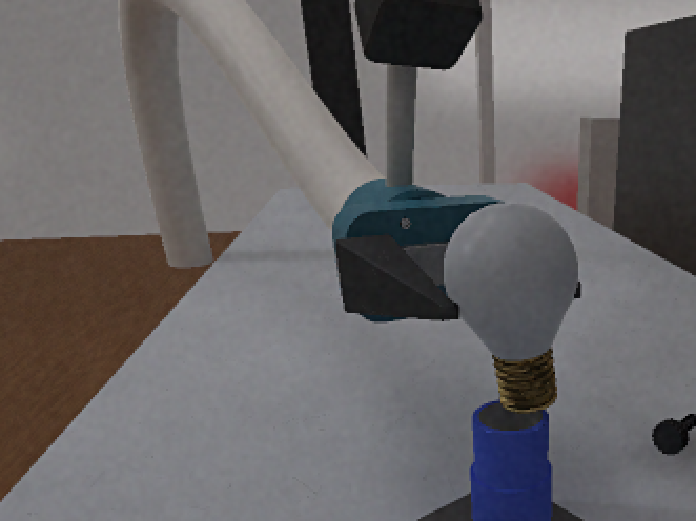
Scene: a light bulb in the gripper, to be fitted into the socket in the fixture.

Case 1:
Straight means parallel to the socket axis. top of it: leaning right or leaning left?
left
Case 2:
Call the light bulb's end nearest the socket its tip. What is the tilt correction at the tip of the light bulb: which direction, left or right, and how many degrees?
Left, 7°
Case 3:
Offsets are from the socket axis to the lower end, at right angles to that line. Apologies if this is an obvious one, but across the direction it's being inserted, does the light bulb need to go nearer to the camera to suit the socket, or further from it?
nearer
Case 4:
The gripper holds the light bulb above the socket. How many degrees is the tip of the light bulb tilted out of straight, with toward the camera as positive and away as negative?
-4°
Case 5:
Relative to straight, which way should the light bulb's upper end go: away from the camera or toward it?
Its upper end should go away from the camera.
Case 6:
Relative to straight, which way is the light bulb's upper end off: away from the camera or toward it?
Its upper end is off toward the camera.
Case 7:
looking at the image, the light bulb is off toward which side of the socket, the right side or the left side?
the right side
